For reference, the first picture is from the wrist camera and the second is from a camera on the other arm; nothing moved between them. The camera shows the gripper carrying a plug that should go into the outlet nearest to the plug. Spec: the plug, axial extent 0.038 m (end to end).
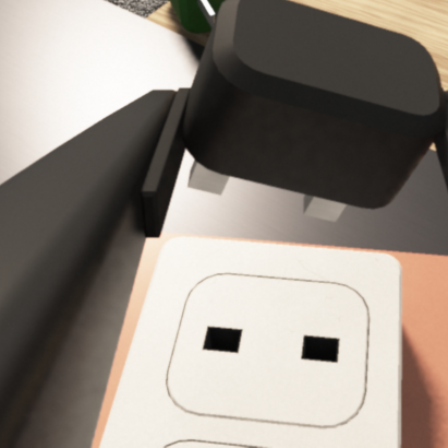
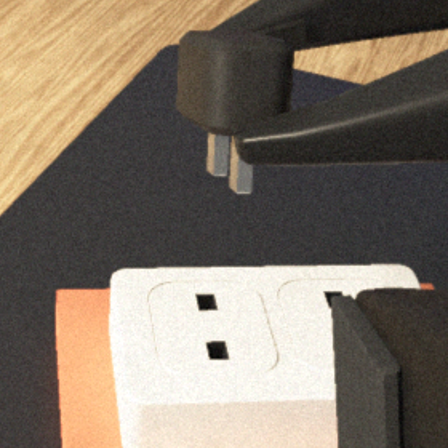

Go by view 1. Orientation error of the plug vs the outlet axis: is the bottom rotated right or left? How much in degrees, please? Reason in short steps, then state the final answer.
Bottom at [262, 197]
30 mm back along its center line: [320, 87]
If it were straight, that would be at [255, 73]
The difference has a component of 63.6 px right
At about 6.24 px/mm, that's 63.6 / 6.24 = 10.2 mm
Its back end leans asin(10.2 / 30) = 20° that way, so its bottom points left
So: left, 20 degrees
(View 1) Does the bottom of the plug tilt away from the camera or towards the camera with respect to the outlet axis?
away
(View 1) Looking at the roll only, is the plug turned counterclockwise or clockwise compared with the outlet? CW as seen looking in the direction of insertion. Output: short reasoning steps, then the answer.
Across its bottom, its midline runs from [187, 180] to [334, 214]
Matched to the outlet, that would run from [189, 174] to [333, 221]
So it's rolled about 6° counterclockwise
So: counterclockwise
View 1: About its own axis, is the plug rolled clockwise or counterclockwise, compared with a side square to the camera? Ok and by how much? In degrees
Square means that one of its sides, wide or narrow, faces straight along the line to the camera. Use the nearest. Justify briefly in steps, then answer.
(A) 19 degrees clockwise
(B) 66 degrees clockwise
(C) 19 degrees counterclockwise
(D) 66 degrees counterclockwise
Across its bottom, its midline runs from [187, 180] to [334, 214]
Square to the camera, that would run from [195, 161] to [330, 234]
So it's rolled about 19° counterclockwise
So: C
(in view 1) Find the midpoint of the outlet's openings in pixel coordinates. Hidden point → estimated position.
[271, 344]
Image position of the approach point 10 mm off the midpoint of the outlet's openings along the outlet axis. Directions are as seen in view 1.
[269, 318]
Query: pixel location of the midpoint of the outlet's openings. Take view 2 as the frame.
[211, 325]
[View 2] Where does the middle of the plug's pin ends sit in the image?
[228, 182]
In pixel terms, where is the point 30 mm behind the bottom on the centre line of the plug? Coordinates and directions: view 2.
[233, 67]
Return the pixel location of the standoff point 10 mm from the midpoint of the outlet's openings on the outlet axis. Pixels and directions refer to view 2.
[214, 298]
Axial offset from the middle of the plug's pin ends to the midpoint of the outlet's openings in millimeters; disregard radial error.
48.9 mm
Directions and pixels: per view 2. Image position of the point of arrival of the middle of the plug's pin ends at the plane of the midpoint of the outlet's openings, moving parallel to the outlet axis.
[212, 325]
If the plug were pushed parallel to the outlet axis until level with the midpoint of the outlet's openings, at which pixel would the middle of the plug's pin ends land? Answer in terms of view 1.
[270, 344]
